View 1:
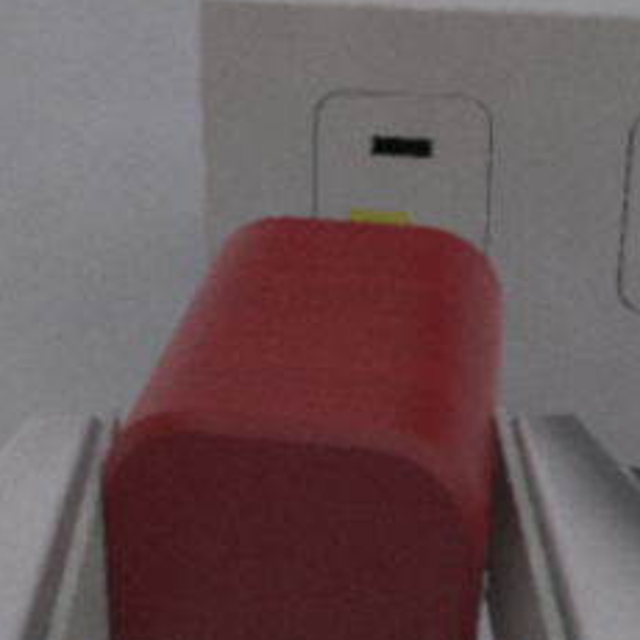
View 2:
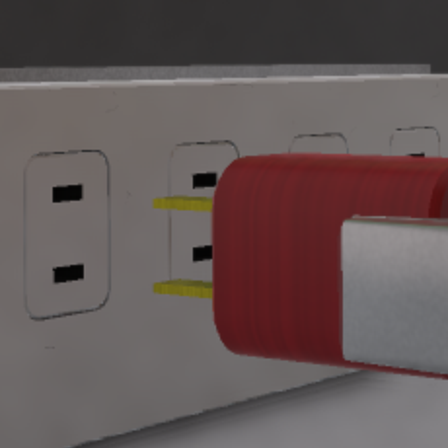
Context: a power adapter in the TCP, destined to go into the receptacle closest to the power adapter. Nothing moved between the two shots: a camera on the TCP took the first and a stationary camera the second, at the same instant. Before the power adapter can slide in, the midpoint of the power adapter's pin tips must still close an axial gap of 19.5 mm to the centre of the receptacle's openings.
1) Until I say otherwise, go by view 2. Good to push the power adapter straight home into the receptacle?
Yes. It's lined up and straight, so guide it straight in.
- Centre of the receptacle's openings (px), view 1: [400, 197]
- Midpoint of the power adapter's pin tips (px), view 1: [379, 270]
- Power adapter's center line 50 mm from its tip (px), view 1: [294, 562]
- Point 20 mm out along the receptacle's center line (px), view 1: [379, 269]
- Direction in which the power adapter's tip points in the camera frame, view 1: [0.17, -0.32, 0.93]
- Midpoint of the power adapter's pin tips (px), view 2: [164, 243]
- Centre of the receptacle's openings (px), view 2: [68, 233]
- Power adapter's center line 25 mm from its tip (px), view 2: [301, 254]
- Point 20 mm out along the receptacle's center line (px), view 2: [167, 240]
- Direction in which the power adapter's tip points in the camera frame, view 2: [-0.78, 0.01, 0.62]
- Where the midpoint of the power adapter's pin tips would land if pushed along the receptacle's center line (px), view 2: [67, 236]
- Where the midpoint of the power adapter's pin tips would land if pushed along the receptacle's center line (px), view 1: [399, 201]
